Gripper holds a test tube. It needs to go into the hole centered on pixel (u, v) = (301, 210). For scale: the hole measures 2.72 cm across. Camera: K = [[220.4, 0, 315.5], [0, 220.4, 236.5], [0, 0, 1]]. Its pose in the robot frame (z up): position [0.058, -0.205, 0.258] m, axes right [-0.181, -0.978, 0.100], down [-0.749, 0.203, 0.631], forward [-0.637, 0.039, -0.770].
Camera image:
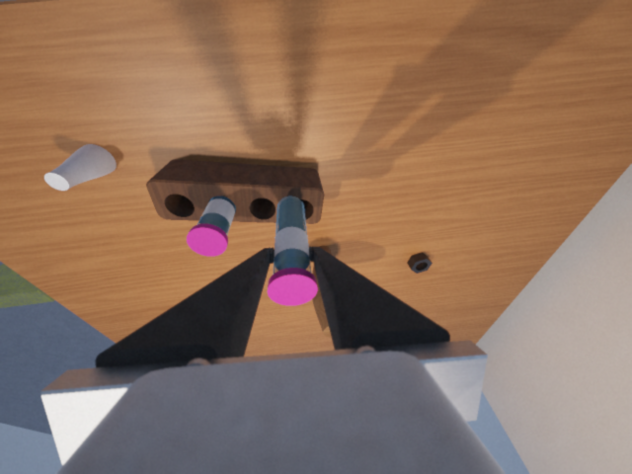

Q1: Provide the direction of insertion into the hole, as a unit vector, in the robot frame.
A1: [0.00, 0.00, -1.00]
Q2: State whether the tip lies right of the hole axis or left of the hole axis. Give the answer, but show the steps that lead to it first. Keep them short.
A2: Tip at (290, 207), hole at (301, 210)
Gap along the axis ≈ 16.1 mm
Pushed straight in, it lands at (290, 199)
Its miss has a component of 9.9 px left
Scale that way ≈ 0.94 px/mm
Offset = 9.9 / 0.94 = 10.5 mm
Answer: Left
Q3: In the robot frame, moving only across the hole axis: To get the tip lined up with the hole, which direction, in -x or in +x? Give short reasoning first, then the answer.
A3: Move right ≈ 10.5 mm, along [-0.19, -0.98, 0.00]
Move away from the camera ≈ 14.4 mm, along [-0.98, 0.19, 0.00]
x: 10.5 × -0.19 + 14.4 × -0.98 = -16.1 mm
Answer: -x
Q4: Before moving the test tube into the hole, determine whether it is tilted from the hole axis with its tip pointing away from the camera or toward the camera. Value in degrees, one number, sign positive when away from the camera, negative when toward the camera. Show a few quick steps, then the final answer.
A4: If it were straight, the test tube would be seen about 32° from end-on
It's seen about 32° from end-on
Its rear end leans 32 - 32 = 0°
Answer: 0
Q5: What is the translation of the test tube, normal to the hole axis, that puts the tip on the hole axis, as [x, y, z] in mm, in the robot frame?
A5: [-16.1, -7.6, 0.0]
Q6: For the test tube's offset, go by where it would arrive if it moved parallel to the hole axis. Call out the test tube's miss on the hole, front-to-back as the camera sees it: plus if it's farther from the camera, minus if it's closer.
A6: -14.4 mm
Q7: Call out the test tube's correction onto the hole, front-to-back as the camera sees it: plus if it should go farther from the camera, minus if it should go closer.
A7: +14.4 mm
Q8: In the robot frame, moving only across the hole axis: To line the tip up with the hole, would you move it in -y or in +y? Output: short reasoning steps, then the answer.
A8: Move right ≈ 10.5 mm, along [-0.19, -0.98, 0.00]
Move away from the camera ≈ 14.4 mm, along [-0.98, 0.19, 0.00]
y: 10.5 × -0.98 + 14.4 × 0.19 = -7.6 mm
Answer: -y
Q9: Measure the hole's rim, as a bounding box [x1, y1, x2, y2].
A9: [288, 199, 313, 220]
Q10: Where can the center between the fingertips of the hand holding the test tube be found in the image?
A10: (291, 252)
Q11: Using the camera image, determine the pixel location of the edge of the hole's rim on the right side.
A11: (313, 209)
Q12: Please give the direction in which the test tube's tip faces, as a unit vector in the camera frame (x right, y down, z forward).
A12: [-0.10, -0.63, 0.77]
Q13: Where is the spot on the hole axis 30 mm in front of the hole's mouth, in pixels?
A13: (302, 227)
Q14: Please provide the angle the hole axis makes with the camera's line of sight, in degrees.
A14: 32°
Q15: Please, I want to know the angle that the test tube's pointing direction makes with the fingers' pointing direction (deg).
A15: 28°
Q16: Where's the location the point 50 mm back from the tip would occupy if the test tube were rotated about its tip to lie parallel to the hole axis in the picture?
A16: (291, 240)
